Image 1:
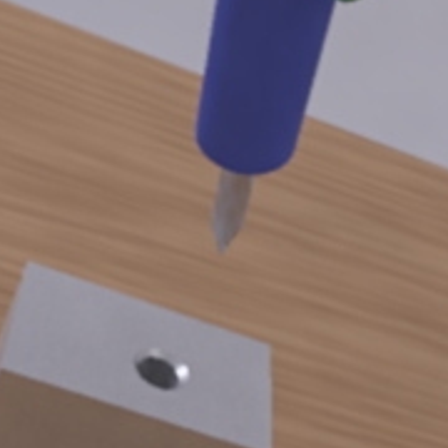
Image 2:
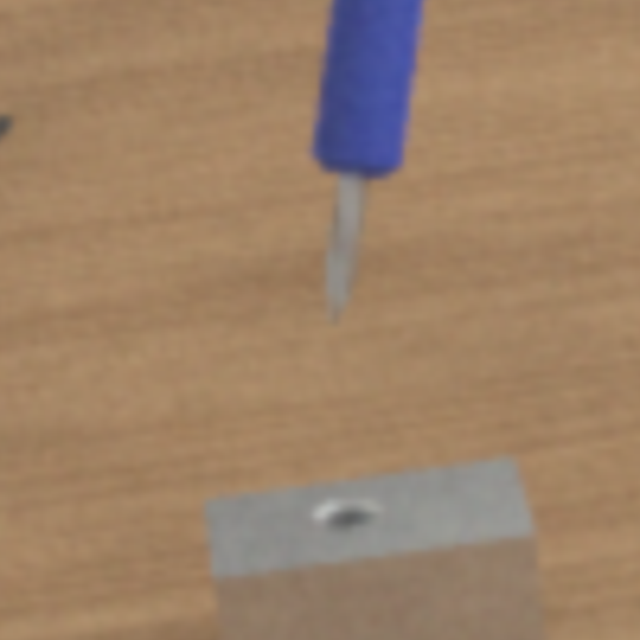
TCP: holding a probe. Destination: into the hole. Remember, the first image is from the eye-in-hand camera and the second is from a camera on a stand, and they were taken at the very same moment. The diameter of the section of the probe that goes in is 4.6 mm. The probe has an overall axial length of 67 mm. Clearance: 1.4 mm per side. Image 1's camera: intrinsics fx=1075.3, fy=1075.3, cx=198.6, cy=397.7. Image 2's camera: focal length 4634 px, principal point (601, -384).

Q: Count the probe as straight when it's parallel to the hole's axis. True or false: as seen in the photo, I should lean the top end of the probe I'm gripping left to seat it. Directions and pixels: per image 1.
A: False

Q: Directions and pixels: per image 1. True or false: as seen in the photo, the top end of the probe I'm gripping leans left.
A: True

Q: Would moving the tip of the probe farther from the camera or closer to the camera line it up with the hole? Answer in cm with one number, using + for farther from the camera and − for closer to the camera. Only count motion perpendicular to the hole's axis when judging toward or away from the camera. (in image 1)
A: 0.28

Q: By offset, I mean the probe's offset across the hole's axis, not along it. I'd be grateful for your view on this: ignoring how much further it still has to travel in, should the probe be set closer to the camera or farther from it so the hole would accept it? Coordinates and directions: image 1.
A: farther

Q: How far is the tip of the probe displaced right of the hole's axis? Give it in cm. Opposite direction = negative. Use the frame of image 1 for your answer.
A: -0.04

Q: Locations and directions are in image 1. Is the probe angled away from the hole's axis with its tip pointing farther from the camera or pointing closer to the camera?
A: Farther

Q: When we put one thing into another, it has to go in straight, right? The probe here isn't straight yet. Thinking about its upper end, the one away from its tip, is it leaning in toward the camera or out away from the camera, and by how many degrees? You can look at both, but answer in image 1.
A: In toward the camera, 18.6 degrees.
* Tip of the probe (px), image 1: (220, 252)
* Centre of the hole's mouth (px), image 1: (160, 369)
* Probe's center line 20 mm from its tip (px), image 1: (241, 154)
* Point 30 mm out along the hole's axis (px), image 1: (236, 228)
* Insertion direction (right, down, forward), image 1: [-0.39, 0.65, 0.65]
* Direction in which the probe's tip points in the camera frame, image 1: [-0.12, 0.51, 0.85]
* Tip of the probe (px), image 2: (334, 325)
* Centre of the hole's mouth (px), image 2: (347, 513)
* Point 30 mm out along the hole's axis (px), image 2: (325, 314)
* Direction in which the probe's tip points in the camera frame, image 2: [-0.13, 0.99, -0.05]
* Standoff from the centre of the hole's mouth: 2.71 cm
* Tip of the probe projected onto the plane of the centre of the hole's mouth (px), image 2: (353, 504)
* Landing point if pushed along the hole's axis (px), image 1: (153, 377)
